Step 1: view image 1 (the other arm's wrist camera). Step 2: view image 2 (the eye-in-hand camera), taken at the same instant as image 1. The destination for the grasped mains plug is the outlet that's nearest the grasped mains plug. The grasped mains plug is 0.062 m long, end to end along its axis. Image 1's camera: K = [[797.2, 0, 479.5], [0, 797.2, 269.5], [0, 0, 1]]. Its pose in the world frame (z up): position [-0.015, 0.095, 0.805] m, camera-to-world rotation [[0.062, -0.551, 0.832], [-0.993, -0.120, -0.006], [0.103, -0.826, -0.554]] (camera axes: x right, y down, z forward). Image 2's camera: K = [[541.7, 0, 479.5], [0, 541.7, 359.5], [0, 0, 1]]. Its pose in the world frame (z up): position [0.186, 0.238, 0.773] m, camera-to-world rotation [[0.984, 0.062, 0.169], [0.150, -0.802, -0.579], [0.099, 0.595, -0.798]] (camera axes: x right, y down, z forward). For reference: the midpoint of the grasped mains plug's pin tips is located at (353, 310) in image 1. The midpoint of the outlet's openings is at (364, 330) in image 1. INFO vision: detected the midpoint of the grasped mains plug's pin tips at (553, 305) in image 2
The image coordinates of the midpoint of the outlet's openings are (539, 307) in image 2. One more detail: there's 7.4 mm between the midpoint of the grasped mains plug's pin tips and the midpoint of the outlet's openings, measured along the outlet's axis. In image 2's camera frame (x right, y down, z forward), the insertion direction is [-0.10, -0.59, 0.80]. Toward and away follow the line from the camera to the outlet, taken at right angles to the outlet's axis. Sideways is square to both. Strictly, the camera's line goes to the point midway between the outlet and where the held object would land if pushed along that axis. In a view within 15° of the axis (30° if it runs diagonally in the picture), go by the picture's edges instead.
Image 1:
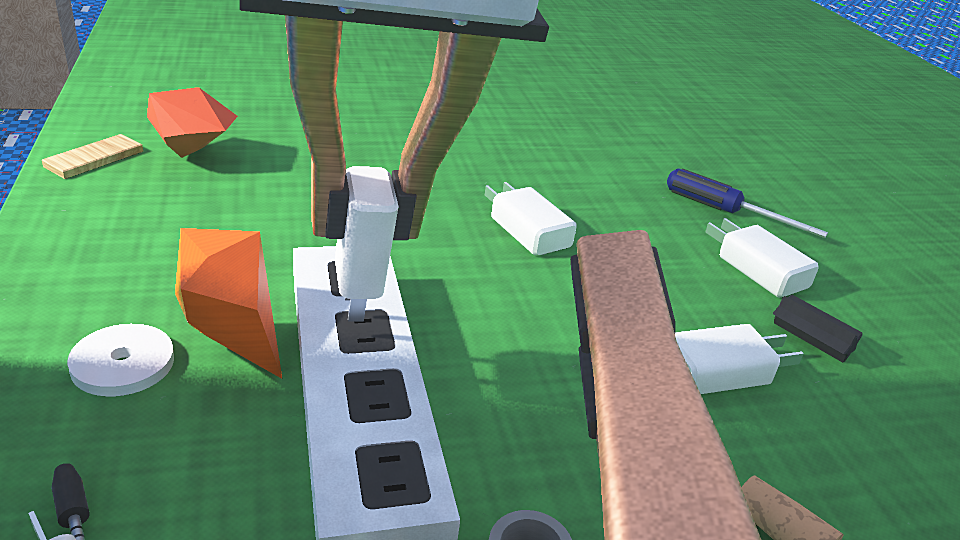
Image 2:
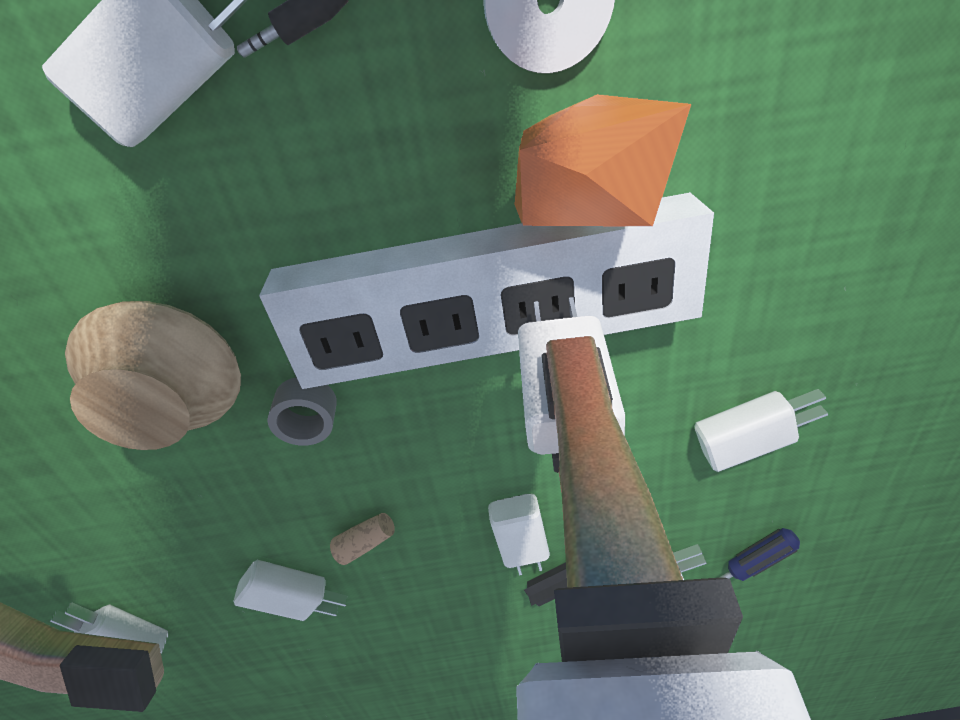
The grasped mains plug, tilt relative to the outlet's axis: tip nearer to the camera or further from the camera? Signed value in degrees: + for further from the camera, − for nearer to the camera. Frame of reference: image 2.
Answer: -3

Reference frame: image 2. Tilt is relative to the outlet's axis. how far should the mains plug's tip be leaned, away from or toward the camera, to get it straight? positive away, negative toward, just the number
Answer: +3°

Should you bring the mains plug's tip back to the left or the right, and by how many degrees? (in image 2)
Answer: The left, 7°

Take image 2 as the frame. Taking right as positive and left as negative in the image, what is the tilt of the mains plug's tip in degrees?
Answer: 7°

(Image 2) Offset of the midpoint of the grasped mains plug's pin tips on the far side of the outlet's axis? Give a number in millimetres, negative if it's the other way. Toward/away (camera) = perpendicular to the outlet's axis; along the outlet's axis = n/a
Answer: -2.9

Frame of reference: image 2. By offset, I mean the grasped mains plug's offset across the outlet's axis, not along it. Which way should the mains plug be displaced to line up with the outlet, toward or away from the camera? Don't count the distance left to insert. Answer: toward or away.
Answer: away

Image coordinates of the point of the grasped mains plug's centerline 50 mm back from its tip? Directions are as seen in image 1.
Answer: (367, 212)

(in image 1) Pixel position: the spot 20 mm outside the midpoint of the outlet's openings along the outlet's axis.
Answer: (365, 291)

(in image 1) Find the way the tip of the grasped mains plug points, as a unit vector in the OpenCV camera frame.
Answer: [-0.20, 0.76, 0.62]

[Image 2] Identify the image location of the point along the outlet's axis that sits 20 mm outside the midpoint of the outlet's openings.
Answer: (549, 336)

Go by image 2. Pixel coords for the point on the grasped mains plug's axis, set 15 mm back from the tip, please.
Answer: (558, 331)

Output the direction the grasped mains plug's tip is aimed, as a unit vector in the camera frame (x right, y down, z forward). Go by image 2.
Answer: [0.00, -0.67, 0.74]

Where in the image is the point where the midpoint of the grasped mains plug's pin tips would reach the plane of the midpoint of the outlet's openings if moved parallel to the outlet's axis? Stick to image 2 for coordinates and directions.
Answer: (549, 295)

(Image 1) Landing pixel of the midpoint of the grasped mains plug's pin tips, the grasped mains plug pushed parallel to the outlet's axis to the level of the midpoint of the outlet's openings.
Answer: (353, 324)

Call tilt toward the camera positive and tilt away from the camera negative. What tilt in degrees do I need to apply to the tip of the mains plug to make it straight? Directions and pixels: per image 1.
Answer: +6°

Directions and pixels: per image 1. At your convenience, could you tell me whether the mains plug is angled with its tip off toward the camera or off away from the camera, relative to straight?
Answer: Away
